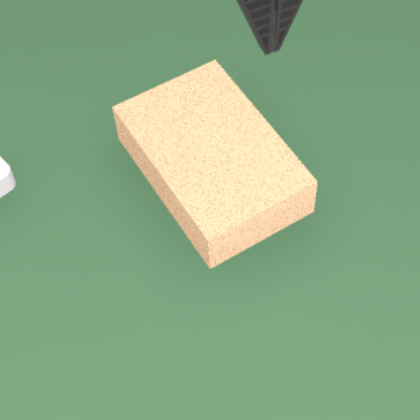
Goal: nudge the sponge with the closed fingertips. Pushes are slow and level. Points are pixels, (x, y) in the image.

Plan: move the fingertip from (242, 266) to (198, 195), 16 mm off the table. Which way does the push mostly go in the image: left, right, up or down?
up

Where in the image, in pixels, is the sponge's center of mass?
(212, 159)

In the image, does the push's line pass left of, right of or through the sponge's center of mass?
Left of it

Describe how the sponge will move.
It slides, and turns clockwise by about 15° (seen from above).
